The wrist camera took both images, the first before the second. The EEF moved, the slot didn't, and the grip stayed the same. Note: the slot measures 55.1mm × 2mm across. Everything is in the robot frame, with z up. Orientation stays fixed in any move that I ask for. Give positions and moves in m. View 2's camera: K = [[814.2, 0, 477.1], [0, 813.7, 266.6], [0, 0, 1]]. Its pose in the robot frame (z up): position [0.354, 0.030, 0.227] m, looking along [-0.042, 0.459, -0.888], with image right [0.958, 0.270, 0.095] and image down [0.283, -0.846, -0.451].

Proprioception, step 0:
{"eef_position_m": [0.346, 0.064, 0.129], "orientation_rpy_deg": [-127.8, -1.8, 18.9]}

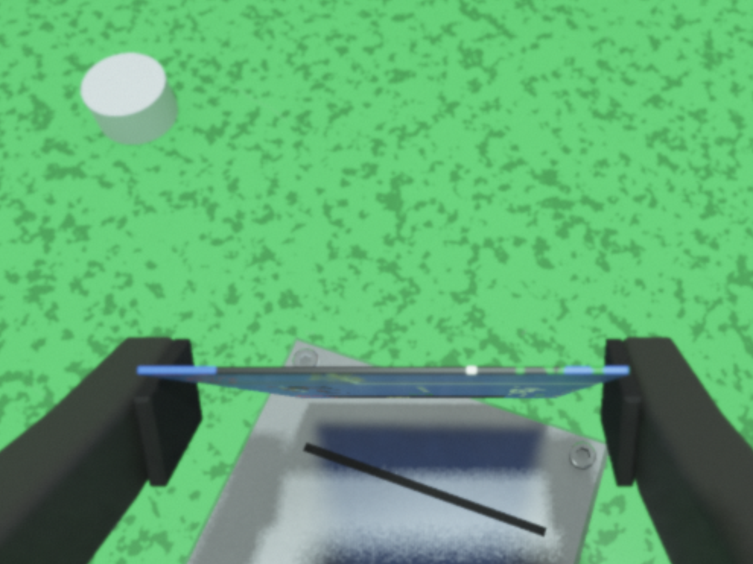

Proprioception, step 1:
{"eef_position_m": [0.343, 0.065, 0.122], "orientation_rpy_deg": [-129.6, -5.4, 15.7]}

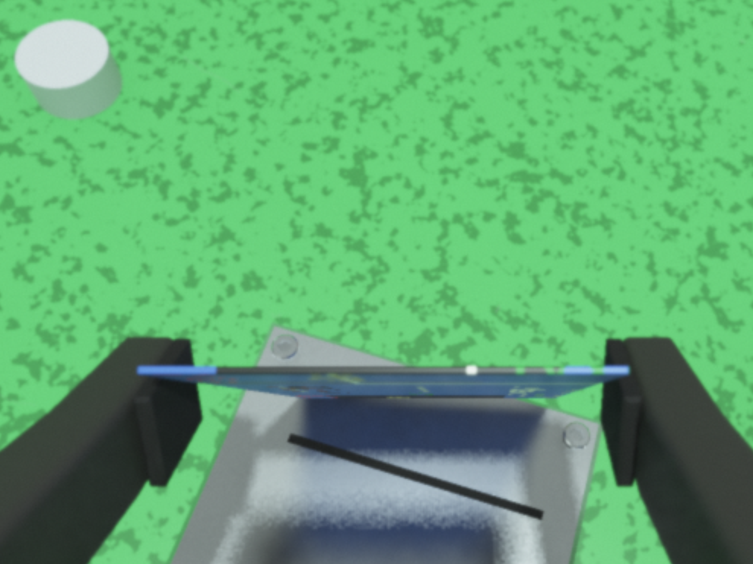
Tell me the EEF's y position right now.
0.065 m
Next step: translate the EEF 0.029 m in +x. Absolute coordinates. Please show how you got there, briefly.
Now at [0.343, 0.065, 0.122]
Move by [0.029, 0.000, 0.000]
x: 0.343 + 0.029 = 0.372
y: 0.065 + 0.000 = 0.065
z: 0.122 + 0.000 = 0.122
So: [0.372, 0.065, 0.122]
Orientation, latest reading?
[-129.6, -5.4, 15.7]
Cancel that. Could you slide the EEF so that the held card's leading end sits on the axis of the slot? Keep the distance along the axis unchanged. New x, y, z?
[0.345, 0.049, 0.122]
